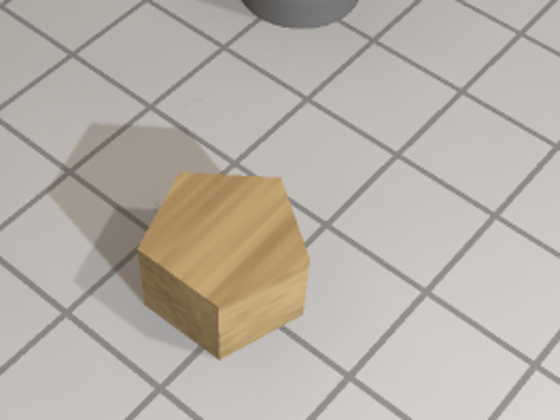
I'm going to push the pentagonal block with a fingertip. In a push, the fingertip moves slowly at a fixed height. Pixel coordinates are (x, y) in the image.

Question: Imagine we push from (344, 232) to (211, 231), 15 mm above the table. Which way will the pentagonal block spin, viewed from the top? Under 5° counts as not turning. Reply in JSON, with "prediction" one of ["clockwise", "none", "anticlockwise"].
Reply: {"prediction": "anticlockwise"}

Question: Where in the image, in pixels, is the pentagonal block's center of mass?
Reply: (225, 260)
